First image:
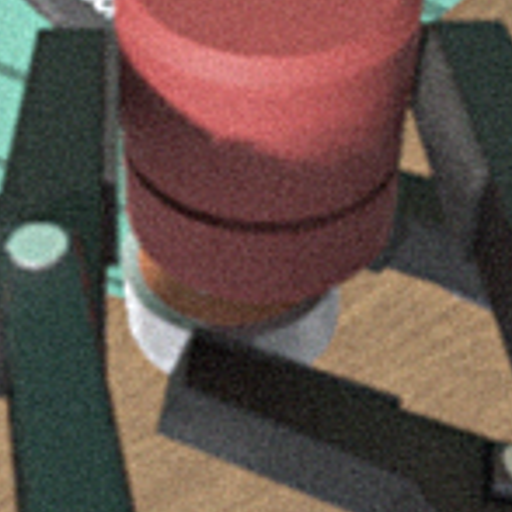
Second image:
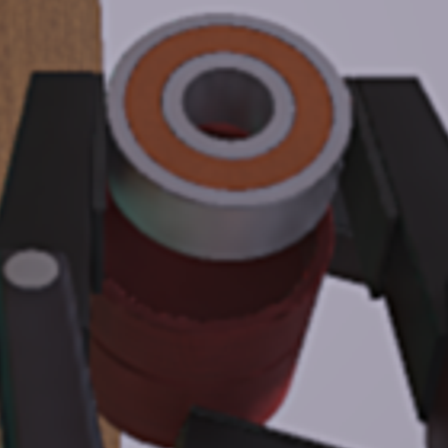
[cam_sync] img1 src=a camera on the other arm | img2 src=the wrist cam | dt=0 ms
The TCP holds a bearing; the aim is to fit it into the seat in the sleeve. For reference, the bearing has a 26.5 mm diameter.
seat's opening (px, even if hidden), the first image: x=257, y=201
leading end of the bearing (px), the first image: x=230, y=251
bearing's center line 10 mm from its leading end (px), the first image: x=232, y=304
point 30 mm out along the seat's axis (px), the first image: x=250, y=355
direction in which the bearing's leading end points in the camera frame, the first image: [-0.11, -0.75, -0.66]
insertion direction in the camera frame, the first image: [-0.06, -0.74, -0.67]
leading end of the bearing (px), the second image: x=219, y=158
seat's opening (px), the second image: x=200, y=217
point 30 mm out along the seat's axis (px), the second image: x=224, y=45
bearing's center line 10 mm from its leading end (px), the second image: x=227, y=105
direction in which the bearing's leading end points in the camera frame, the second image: [0.02, 0.59, 0.81]
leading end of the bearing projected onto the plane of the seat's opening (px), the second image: x=213, y=197
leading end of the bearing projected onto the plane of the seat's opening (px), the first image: x=231, y=208

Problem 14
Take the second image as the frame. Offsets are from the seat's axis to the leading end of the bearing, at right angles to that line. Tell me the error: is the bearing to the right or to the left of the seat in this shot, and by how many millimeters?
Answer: To the right, 1.1 millimeters

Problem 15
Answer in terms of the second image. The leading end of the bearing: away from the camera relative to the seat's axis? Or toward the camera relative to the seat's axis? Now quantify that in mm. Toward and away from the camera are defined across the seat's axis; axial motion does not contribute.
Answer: away, 3.1 mm

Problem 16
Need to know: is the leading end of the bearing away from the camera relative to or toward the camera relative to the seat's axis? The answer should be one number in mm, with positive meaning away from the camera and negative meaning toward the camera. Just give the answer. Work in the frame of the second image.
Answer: 3.1

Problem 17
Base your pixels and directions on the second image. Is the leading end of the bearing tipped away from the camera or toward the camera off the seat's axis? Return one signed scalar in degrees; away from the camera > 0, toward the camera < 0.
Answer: 2.5

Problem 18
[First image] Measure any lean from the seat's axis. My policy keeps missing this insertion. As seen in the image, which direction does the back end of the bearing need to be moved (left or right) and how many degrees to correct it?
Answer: Left, 2.5 degrees
